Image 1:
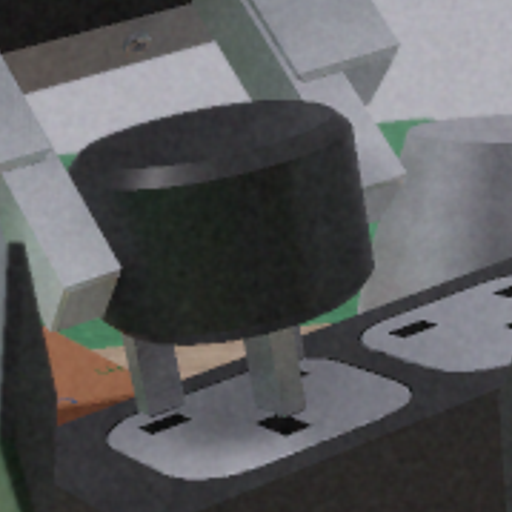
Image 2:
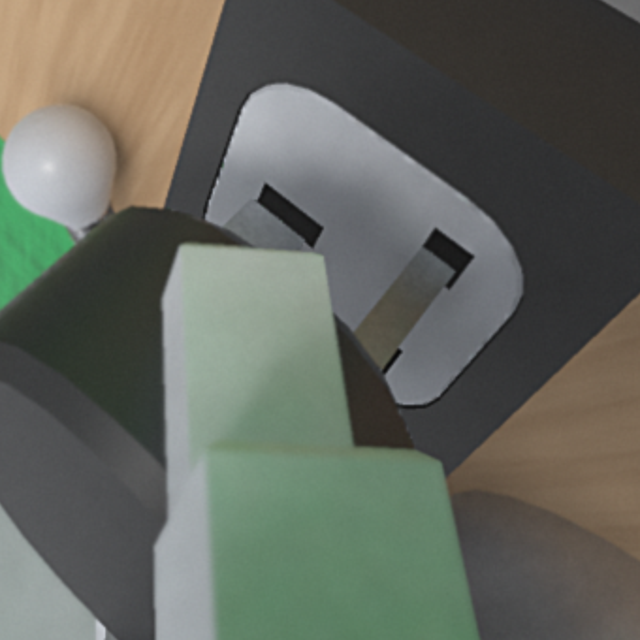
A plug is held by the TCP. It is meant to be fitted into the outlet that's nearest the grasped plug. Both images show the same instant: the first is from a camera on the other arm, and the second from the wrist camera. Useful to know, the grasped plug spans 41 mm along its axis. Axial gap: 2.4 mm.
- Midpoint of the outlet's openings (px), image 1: (257,413)
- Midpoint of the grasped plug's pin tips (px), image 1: (255,399)
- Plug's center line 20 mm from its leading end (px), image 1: (231,273)
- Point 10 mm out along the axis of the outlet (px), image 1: (245,351)
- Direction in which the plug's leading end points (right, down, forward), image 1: [0.18, 0.91, 0.37]
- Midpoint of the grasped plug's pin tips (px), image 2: (327,266)
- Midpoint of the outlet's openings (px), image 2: (339,255)
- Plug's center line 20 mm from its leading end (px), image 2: (224,383)
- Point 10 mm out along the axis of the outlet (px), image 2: (292,309)
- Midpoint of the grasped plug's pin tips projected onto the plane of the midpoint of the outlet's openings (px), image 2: (337,253)
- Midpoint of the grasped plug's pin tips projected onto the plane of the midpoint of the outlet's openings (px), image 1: (257,413)
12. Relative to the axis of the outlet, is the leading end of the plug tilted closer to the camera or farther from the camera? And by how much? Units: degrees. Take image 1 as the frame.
0.0°
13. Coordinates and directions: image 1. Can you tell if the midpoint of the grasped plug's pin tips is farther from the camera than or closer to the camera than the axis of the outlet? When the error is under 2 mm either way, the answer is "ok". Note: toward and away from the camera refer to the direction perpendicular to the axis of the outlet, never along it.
ok
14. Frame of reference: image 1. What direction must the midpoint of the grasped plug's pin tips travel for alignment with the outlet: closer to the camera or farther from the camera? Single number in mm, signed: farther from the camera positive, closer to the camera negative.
0
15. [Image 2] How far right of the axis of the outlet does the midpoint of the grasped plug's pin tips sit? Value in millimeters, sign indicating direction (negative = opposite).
0
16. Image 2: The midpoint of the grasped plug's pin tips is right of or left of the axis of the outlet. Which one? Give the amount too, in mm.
0 mm
